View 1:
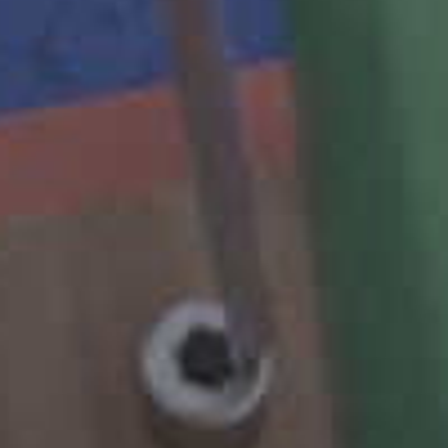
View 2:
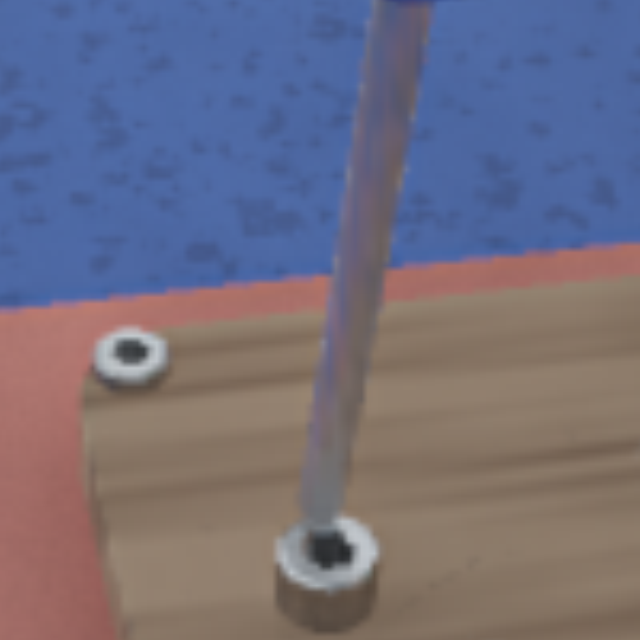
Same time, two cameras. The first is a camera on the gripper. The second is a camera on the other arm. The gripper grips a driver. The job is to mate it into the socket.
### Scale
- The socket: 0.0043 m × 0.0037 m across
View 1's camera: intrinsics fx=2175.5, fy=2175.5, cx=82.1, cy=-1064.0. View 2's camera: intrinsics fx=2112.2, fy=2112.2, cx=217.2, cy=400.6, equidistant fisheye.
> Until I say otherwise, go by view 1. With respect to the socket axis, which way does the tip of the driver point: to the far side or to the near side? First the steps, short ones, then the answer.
Tip at [253, 331]
30 mm back along its center line: [193, 29]
If it were straight, that would be at [266, 9]
The difference has a component of 21.5 px to the near side
At about 14.35 px/mm, that's 21.5 / 14.35 = 1.5 mm
Its top leans asin(1.5 / 30) = 3° that way, so its tip points to the far side
=> Far side
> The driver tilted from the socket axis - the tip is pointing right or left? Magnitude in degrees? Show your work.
Tip at [253, 331]
30 mm back along its center line: [193, 29]
If it were straight, that would be at [266, 9]
The difference has a component of 72.5 px left
At about 16.72 px/mm, that's 72.5 / 16.72 = 4.3 mm
Its top leans asin(4.3 / 30) = 8° that way, so its tip points right
=> Right, 8°
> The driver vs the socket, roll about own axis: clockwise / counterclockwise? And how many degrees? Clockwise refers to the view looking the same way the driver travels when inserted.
Clockwise, 11°
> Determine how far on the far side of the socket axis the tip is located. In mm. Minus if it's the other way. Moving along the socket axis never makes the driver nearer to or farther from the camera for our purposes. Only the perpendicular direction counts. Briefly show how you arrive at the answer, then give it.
View 1: tip at [253, 331], socket at [206, 356]
View 2: tip at [319, 508], socket at [329, 548]
Let g be the gap along the axis, d the offset away from view 1's camera, and s the offset to the right in view 1
s ≈ 3.0 mm
In view 1 it looks 1.6 mm out along the axis: 0.54 g + 0.84 d - 0.01 s = 1.6
In view 2 it looks 3.1 mm out along the axis: 0.69 g + 0.01 d + 0.73 s = 3.1
Solving: g = 1.3 mm, d = 1.1 mm
=> 1.1
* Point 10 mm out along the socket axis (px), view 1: [209, 256]
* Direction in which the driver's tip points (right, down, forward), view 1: [0.15, 0.89, 0.44]
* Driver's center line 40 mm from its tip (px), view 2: [379, 149]
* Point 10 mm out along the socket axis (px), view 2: [338, 458]
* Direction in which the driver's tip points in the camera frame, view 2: [-0.06, 0.62, 0.78]
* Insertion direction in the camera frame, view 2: [-0.03, 0.73, 0.68]
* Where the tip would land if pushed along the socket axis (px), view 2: [318, 519]
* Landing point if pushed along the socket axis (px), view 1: [252, 344]
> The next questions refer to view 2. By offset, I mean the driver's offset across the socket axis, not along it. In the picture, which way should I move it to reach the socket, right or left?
right
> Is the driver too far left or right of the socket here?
left
